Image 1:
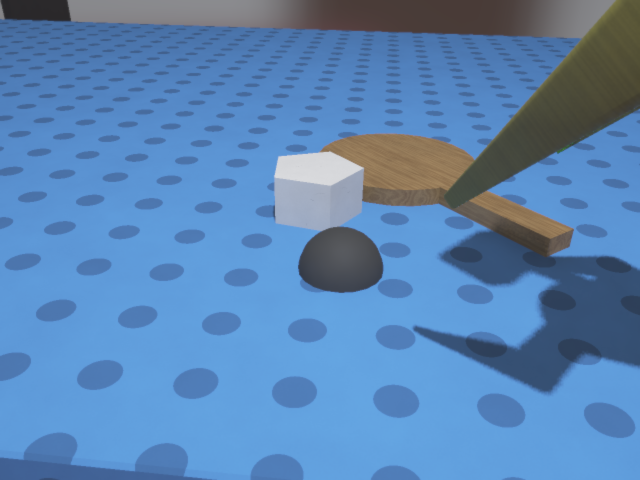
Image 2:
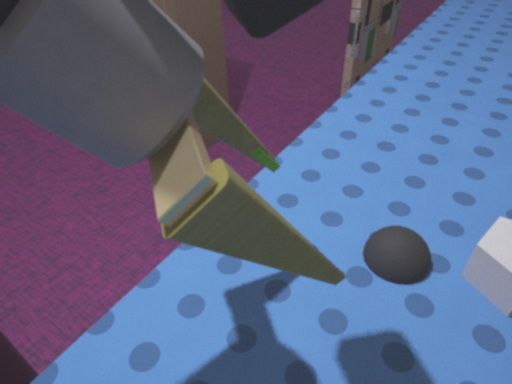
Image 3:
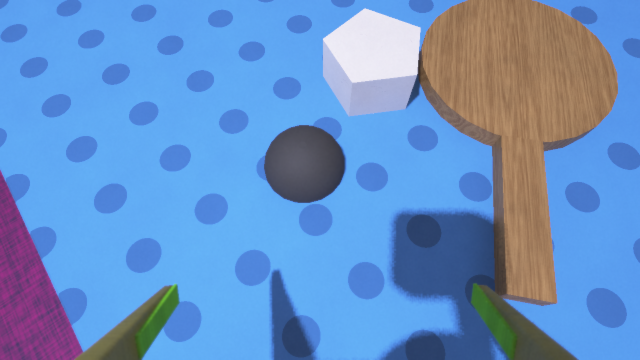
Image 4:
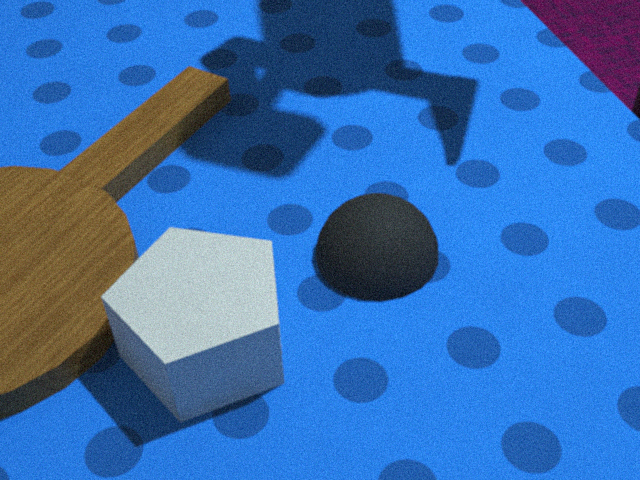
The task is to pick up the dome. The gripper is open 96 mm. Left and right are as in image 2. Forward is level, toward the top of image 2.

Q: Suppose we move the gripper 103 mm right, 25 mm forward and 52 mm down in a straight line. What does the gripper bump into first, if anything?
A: Nothing
